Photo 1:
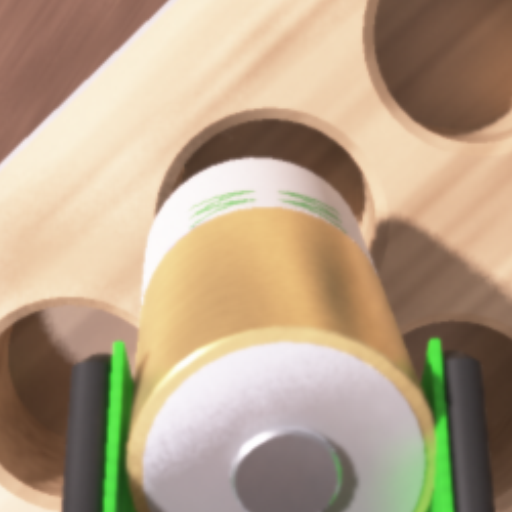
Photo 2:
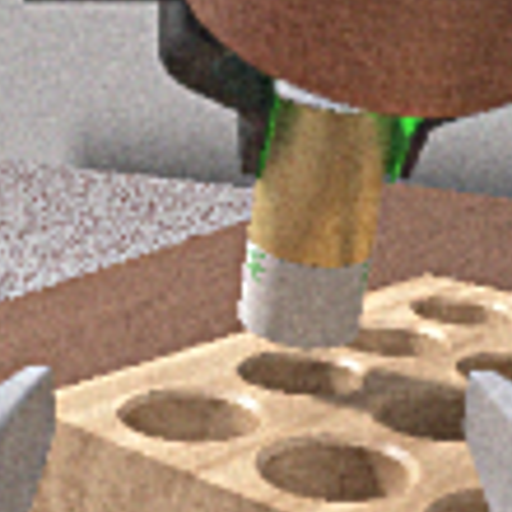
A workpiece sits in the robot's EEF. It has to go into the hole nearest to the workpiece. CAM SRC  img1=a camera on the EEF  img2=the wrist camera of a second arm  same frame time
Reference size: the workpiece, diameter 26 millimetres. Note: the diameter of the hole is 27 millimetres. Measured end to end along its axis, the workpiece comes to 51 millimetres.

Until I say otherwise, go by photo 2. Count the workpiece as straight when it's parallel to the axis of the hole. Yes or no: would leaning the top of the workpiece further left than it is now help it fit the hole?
yes
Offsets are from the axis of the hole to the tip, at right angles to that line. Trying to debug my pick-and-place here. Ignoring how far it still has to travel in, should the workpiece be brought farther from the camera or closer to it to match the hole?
Farther
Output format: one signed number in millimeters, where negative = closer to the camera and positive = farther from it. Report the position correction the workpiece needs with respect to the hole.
2.8
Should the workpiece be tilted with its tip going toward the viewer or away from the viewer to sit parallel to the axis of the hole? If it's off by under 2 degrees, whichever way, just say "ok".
Toward
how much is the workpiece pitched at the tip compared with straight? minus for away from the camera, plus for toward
-9°
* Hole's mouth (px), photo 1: (271, 227)
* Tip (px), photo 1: (256, 264)
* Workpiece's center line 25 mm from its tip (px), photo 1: (268, 349)
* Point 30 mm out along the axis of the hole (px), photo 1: (271, 272)
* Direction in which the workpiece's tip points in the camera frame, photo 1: [-0.10, -0.42, 0.90]
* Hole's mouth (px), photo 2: (303, 371)
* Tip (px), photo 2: (299, 322)
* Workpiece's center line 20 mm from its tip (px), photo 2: (311, 235)
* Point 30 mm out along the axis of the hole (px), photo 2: (309, 237)
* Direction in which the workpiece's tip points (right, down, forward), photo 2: [-0.11, 0.89, 0.44]
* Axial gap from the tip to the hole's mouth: 11.9 mm
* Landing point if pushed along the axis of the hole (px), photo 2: (296, 375)
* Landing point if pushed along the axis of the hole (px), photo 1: (257, 246)
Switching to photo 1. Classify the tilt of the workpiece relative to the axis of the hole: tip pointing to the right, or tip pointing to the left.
Left
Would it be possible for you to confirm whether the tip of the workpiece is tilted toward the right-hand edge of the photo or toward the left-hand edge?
It is tilted toward the left-hand edge.
